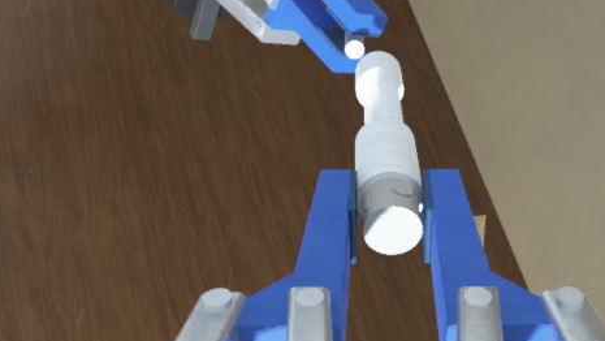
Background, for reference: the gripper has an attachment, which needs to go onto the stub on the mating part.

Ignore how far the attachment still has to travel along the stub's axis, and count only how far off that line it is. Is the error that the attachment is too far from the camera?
Yes
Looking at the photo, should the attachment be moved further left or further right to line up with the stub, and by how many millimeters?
Further left, 7.4 mm
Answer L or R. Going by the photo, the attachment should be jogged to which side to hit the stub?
L
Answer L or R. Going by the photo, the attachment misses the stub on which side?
R
